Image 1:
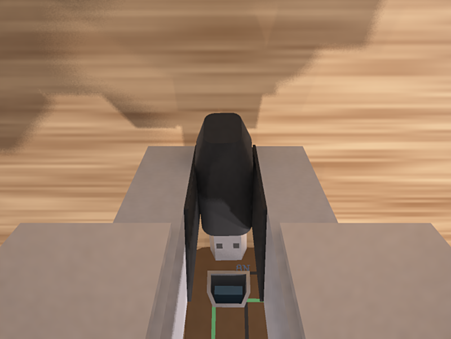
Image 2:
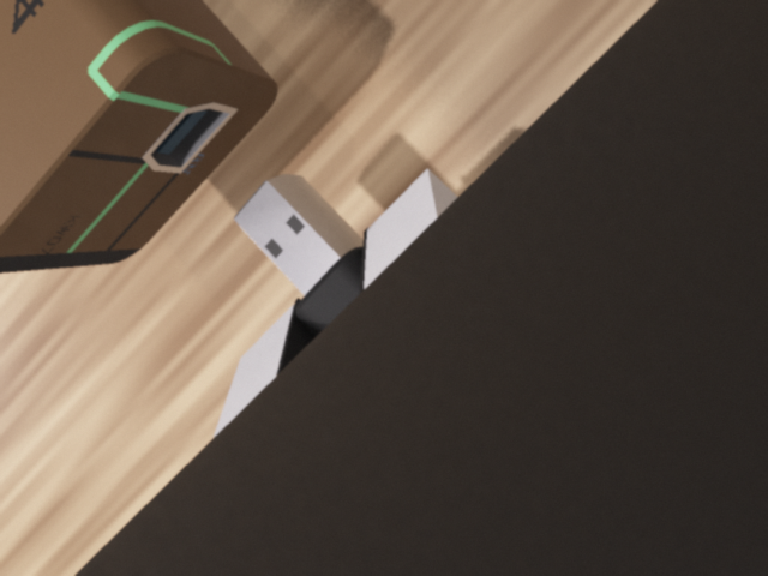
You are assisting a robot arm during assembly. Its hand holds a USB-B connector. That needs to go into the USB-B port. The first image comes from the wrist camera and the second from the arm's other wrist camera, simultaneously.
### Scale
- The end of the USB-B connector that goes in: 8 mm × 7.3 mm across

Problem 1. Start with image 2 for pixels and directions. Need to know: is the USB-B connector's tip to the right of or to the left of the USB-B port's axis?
Right

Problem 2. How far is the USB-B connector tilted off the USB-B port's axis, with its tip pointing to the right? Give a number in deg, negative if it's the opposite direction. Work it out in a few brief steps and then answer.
Tip at (263, 199)
10 mm back along its center line: (325, 263)
If it were straight, that would be at (322, 266)
The difference has a component of 3.8 px to the right
At about 9.28 px/mm, that's 3.8 / 9.28 = 0.4 mm
Its back end leans asin(0.4 / 10) = 2° that way, so its tip points to the left
Answer: -2

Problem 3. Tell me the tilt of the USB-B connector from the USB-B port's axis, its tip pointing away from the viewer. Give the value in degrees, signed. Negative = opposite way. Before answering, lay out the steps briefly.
Tip at (263, 199)
10 mm back along its center line: (325, 263)
If it were straight, that would be at (322, 266)
The difference has a component of 0.3 px toward the viewer
At about 1.94 px/mm, that's 0.3 / 1.94 = 0.2 mm
Its back end leans asin(0.2 / 10) = 1° that way, so its tip points away from the viewer
Answer: 1

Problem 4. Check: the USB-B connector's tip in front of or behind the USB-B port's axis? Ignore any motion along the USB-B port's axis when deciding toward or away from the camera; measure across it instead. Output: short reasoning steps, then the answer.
Image 2: tip at (263, 199), USB-B port at (187, 137)
Image 1: tip at (228, 246), USB-B port at (228, 288)
Let g be the gap along the axis, d the offset away from image 2's camera, and s the offset to the right in image 2
s ≈ 1.9 mm
In image 2 it looks 10.2 mm out along the axis: 0.91 g + 0.41 d = 10.2
In image 1 it looks 9.0 mm out along the axis: 0.49 g + 0.83 d + 0.26 s = 9.0
Solving: g = 9.0 mm, d = 4.9 mm
Answer: Behind
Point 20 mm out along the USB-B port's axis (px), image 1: (230, 237)
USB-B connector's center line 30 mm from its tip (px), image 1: (223, 150)
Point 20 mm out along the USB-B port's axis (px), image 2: (309, 278)
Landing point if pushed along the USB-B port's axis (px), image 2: (213, 141)
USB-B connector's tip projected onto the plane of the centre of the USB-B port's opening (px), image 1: (227, 268)
